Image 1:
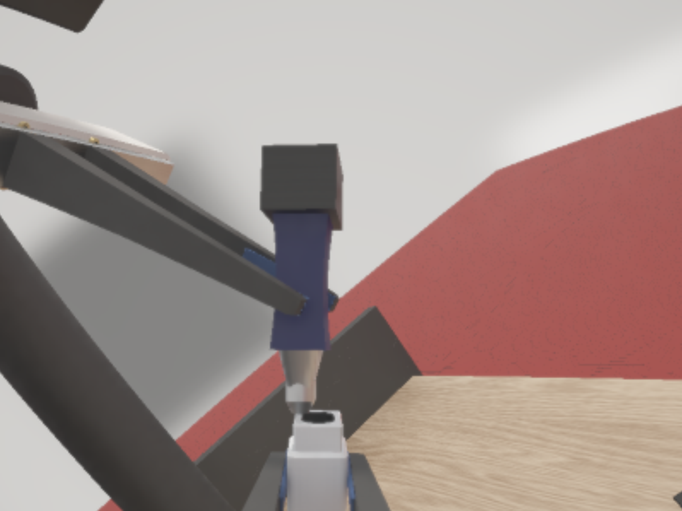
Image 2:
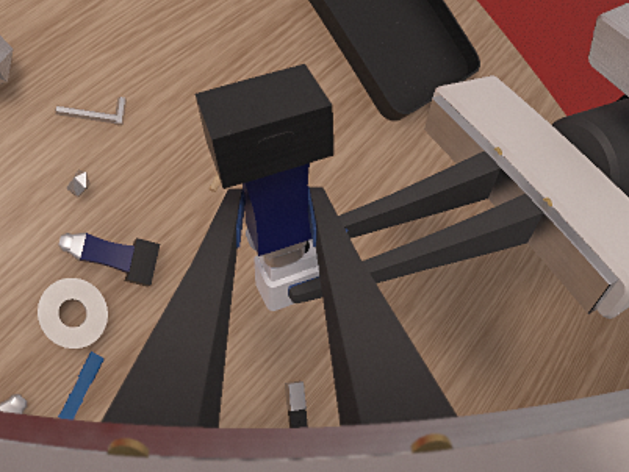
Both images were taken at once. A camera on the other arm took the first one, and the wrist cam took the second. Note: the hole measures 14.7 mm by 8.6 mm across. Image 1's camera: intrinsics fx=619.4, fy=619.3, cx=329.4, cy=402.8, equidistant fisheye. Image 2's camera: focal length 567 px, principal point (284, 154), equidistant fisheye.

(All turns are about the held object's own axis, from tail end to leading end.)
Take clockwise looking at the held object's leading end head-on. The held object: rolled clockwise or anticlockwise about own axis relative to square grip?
Clockwise

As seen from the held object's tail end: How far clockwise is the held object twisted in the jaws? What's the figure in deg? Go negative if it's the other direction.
-17.8

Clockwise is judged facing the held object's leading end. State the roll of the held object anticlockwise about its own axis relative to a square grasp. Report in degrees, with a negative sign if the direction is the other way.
-17.8

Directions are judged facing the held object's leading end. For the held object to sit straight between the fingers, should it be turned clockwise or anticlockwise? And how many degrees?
Anticlockwise, 17.8 deg
